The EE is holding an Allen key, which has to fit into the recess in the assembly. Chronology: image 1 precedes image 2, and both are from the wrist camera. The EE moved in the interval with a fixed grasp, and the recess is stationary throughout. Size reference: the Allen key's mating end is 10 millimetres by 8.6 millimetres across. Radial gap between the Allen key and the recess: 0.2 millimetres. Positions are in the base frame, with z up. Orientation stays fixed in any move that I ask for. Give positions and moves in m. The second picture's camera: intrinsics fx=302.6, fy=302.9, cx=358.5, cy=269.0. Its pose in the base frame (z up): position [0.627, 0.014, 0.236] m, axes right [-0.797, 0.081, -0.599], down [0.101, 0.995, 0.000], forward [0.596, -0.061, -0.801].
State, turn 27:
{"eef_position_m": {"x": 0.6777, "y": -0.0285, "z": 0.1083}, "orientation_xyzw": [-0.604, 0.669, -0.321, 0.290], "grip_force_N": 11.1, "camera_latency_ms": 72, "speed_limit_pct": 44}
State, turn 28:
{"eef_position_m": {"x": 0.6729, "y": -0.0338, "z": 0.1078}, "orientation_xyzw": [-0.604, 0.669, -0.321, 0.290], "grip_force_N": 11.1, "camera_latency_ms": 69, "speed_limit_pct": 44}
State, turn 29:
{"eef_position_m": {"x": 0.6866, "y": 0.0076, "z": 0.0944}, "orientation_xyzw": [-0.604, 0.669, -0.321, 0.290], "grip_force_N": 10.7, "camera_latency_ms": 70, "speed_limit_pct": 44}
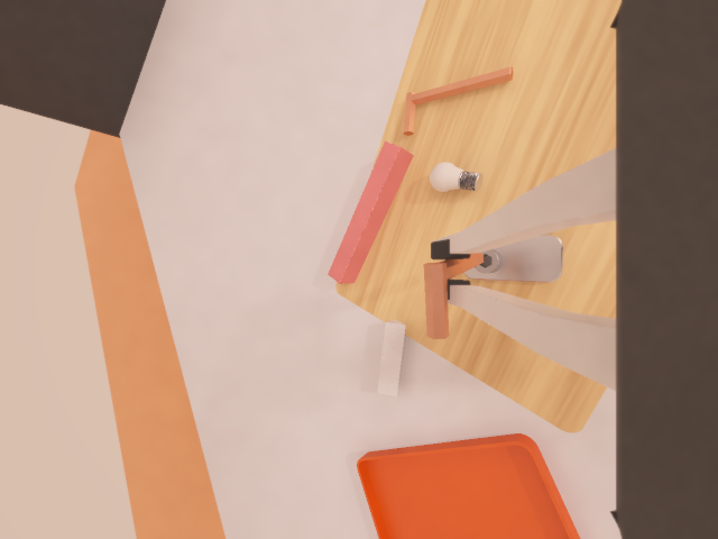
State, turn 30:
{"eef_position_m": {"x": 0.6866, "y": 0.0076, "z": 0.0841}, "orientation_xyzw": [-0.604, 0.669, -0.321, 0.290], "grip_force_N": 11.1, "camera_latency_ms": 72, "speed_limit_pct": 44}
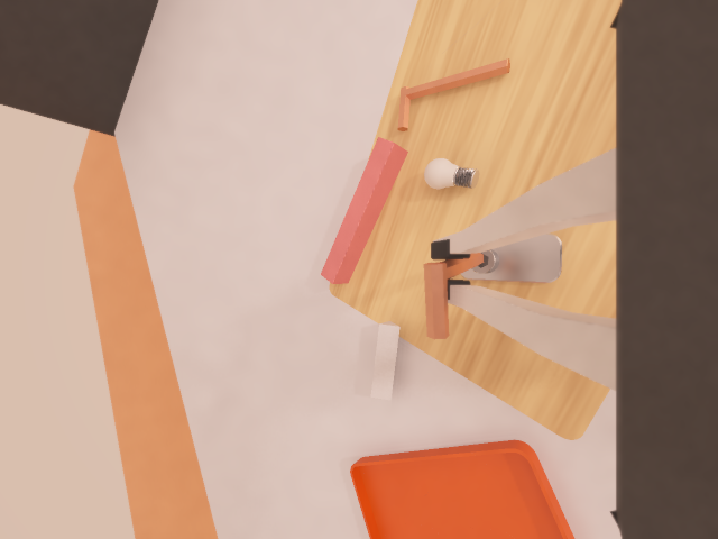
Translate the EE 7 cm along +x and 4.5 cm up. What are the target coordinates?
{"x": 0.7566, "y": 0.0076, "z": 0.1291}
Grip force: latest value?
11.1 N
